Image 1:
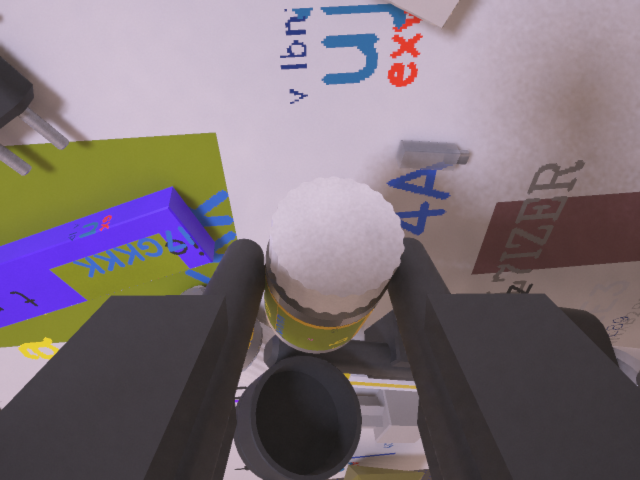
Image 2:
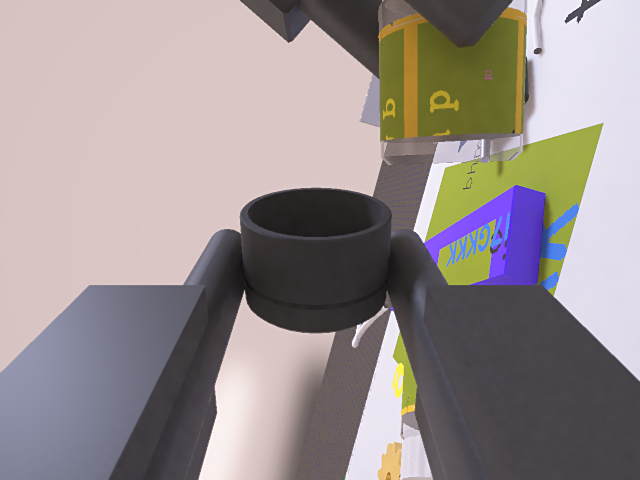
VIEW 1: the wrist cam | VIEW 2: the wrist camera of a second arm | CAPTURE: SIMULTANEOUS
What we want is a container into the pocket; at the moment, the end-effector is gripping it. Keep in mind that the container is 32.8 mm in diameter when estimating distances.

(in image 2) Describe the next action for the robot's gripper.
Tilt the container's tail end 4 deg right and 14 deg toward the camera, pivoting on its leading end. Move the container 32 mm left and 7 mm toward the camera. Then guide it straight in.
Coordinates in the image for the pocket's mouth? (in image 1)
(308, 415)
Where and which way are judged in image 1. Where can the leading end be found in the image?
(314, 304)
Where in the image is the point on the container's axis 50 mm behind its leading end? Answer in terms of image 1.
(338, 233)
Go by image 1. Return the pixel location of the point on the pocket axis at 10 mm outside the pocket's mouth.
(320, 410)
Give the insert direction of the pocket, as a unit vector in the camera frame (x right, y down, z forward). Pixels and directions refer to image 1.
[-0.36, 0.46, 0.81]
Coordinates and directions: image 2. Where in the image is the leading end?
(448, 162)
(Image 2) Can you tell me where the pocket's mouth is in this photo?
(315, 209)
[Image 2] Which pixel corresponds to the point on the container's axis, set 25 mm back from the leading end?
(449, 55)
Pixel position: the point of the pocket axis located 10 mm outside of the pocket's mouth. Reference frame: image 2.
(315, 171)
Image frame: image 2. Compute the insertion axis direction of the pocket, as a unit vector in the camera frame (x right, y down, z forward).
[0.00, 0.91, 0.40]
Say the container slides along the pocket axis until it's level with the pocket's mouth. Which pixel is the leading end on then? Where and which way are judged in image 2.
(443, 207)
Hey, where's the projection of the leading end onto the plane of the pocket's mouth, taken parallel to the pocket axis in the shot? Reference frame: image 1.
(302, 315)
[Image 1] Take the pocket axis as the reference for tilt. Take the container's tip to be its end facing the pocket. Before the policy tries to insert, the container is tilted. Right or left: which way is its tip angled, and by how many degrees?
Right, 15 degrees
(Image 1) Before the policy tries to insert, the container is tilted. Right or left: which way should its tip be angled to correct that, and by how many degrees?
Left, 15 degrees
